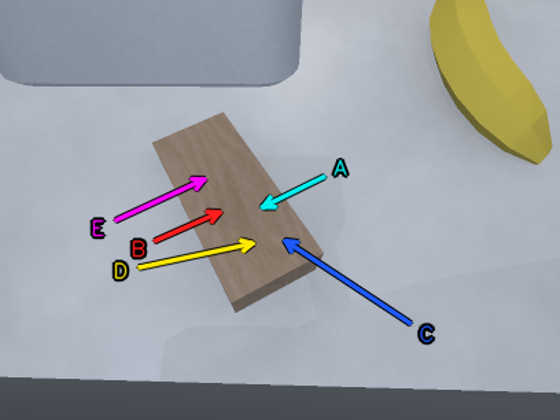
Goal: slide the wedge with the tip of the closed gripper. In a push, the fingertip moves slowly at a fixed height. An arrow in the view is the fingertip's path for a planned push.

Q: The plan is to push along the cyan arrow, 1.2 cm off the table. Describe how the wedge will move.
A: It slides along with almost no turn.
